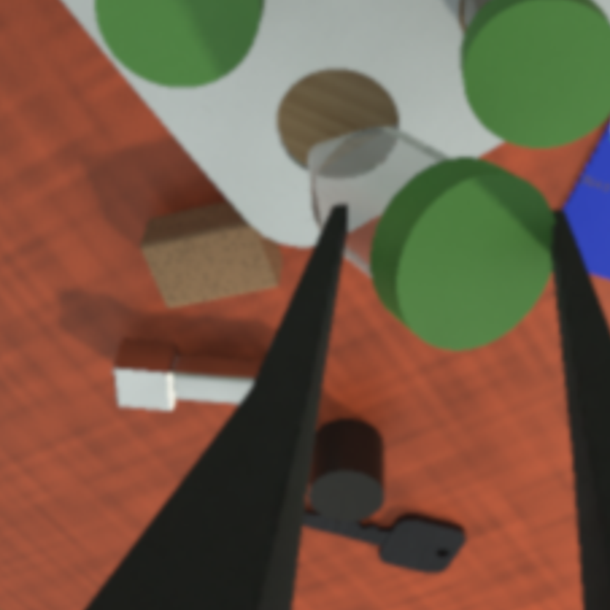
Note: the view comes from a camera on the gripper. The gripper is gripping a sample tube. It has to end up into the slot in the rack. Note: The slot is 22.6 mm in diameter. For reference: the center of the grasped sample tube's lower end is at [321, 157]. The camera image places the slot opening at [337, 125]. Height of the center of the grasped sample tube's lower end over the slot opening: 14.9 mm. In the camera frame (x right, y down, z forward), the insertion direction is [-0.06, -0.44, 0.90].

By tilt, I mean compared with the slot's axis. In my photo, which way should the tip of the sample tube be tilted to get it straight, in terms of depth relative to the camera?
Toward the camera
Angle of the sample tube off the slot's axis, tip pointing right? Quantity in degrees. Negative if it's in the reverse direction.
-27
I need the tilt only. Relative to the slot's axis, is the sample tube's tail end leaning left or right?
Right
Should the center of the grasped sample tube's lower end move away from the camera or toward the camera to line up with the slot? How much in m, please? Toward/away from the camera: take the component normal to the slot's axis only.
Away, 0.0014 m
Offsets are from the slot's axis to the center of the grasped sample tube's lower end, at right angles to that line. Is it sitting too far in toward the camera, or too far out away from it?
Too far in toward the camera
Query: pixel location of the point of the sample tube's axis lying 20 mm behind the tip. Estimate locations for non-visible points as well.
[377, 195]
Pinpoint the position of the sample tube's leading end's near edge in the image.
[321, 142]
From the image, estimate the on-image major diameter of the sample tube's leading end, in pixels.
31 px
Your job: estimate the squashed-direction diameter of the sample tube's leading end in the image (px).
26 px
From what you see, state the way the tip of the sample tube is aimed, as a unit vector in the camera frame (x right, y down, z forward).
[-0.53, -0.25, 0.81]
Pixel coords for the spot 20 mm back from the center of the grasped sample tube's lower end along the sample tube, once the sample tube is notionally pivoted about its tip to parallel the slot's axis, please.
[315, 221]
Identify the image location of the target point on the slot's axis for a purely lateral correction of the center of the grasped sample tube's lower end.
[334, 165]
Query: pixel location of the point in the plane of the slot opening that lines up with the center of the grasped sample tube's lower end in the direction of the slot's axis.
[326, 117]
